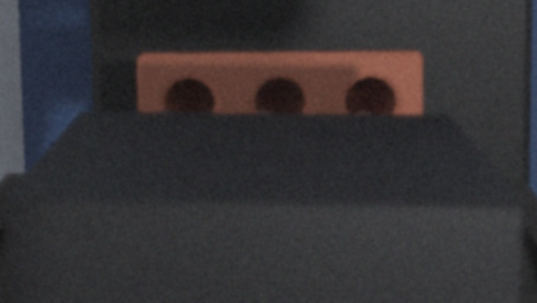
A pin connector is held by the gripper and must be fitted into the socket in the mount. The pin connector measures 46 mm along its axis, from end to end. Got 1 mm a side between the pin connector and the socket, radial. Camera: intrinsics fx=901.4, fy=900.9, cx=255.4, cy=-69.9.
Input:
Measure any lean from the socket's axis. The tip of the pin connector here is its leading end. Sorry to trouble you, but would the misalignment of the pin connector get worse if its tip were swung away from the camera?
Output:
Yes
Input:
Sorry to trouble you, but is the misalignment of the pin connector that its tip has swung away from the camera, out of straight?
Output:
Yes
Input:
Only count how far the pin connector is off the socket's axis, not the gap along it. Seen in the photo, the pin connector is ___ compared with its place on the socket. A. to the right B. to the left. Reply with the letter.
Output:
B
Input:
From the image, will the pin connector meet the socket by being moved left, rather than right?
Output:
No
